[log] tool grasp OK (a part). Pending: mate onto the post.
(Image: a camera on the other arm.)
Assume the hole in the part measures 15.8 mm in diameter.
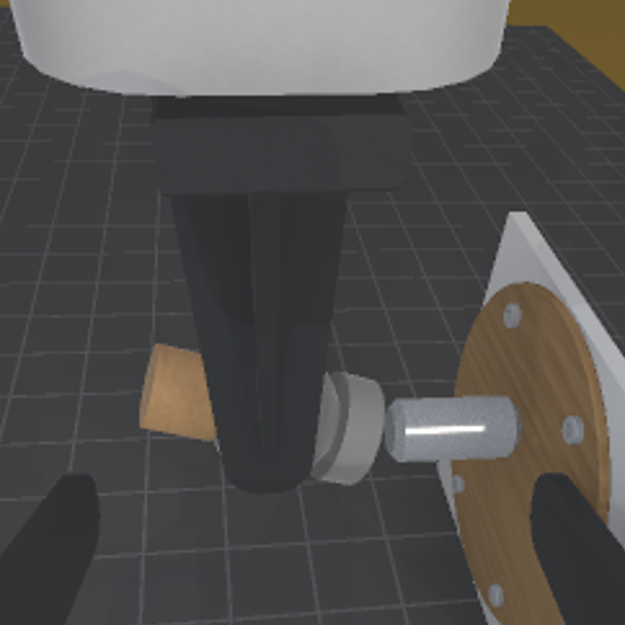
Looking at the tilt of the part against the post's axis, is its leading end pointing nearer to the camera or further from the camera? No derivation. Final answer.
Further
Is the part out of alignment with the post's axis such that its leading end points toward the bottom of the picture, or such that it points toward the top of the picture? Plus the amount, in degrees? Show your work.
Leading end at (359, 432)
30 mm back along its center line: (236, 405)
If it were straight, that would be at (230, 437)
The difference has a component of 31.4 px toward the top of the picture
At about 4.49 px/mm, that's 31.4 / 4.49 = 7.0 mm
Its tail end leans asin(7.0 / 30) = 13° that way, so its leading end points toward the bottom of the picture
Answer: Down, 13°
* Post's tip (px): (389, 431)
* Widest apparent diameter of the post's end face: 46 px
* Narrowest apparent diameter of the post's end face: 11 px
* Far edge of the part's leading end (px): (339, 430)
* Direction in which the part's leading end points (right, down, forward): [0.92, 0.18, 0.35]
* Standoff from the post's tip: 7.1 mm
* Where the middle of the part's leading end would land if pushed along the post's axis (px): (389, 431)
